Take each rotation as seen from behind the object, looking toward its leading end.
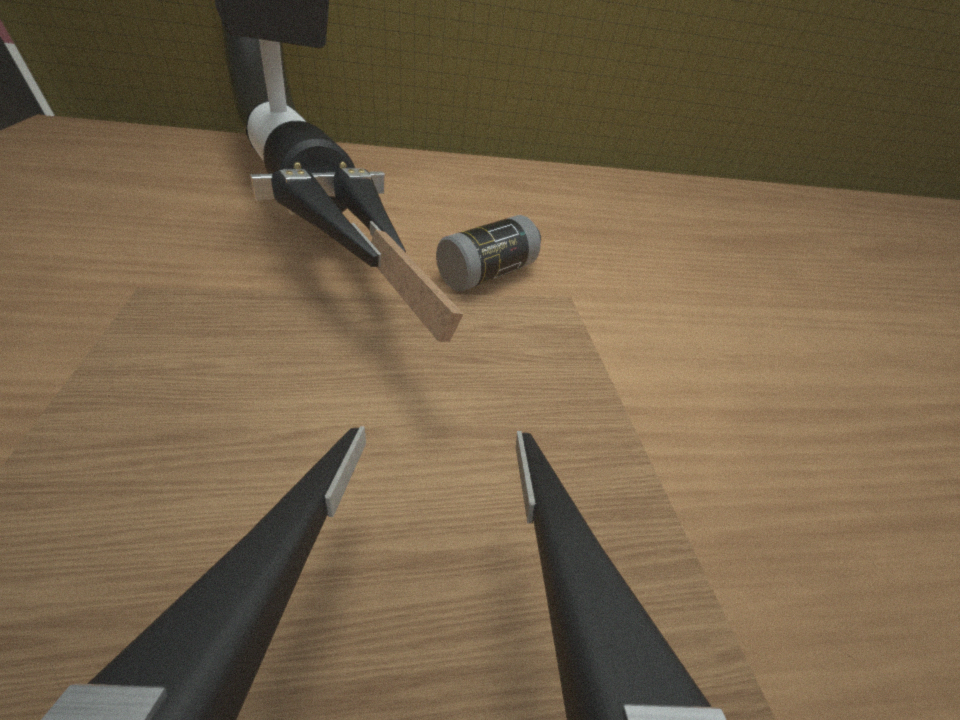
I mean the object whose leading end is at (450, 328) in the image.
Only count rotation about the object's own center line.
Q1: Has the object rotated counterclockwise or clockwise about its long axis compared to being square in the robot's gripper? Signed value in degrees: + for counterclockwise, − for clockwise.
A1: 20
